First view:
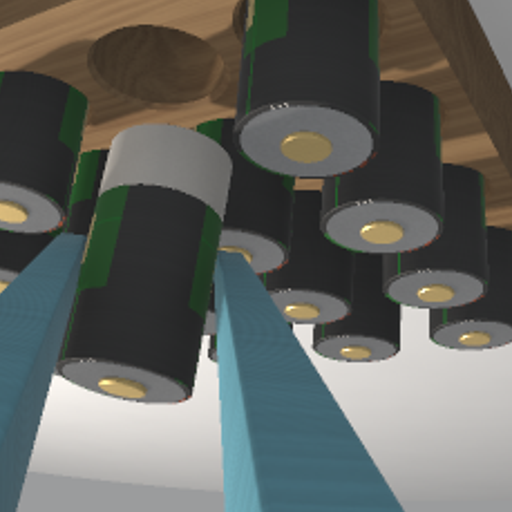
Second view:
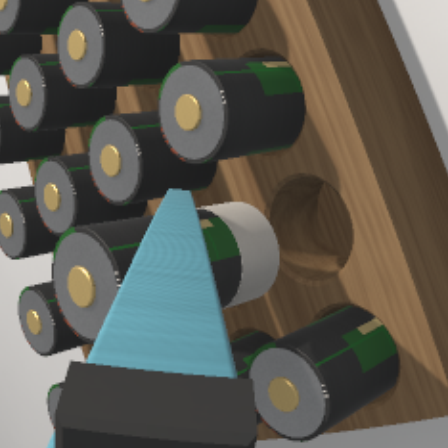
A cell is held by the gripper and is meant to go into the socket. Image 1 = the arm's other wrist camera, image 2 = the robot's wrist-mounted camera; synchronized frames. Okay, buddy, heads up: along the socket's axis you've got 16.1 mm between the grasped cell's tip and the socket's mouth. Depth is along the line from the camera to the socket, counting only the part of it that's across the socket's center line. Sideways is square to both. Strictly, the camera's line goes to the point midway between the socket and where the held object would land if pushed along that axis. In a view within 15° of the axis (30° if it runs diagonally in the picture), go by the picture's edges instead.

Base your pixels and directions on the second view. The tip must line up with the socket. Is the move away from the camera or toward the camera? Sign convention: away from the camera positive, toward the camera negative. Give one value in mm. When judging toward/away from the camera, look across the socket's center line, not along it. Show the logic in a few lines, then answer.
The second view: tip at (241, 250), socket at (306, 230)
The first view: tip at (171, 157), socket at (157, 70)
Let g be the gap along the axis, d the offset away from the second view's camera, and s the offset downward in the second view
s ≈ 0.0 mm
In the second view it looks 17.7 mm out along the axis: 0.65 g + 0.76 d = 17.7
In the first view it looks 5.8 mm across the axis (right is positive): 0.61 d + 0.79 s = 5.8
Solving: g = 16.1 mm, d = 9.5 mm
So: -9.5
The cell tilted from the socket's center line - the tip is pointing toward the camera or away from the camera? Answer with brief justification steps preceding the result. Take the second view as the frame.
Tip at (241, 250)
50 mm back along its center line: (84, 286)
If it were straight, that would be at (81, 296)
The difference has a component of 5.0 px toward the camera
At about 2.43 px/mm, that's 5.0 / 2.43 = 2.1 mm
Its tail end leans asin(2.1 / 50) = 2° that way, so its tip points away from the camera
So: away
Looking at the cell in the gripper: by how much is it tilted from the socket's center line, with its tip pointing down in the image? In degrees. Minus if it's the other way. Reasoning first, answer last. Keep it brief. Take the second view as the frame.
Tip at (241, 250)
50 mm back along its center line: (84, 286)
If it were straight, that would be at (81, 296)
The difference has a component of 8.7 px up in the image
At about 4.63 px/mm, that's 8.7 / 4.63 = 1.9 mm
Its tail end leans asin(1.9 / 50) = 2° that way, so its tip points down in the image
So: 2
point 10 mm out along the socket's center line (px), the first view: (151, 109)
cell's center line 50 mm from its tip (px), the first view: (123, 384)
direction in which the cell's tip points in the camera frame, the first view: [0.18, -0.84, 0.52]
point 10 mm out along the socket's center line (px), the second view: (282, 238)
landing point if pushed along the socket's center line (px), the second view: (281, 238)
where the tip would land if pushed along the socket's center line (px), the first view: (180, 94)
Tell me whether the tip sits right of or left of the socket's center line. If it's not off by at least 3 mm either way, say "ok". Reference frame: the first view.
right
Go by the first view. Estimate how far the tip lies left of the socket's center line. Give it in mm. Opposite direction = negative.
-5.7
